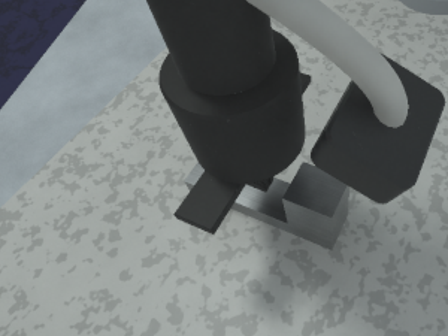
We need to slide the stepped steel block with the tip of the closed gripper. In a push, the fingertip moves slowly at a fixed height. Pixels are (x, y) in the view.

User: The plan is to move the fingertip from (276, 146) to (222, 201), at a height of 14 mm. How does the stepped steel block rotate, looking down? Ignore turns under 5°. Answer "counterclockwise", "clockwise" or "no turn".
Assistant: counterclockwise
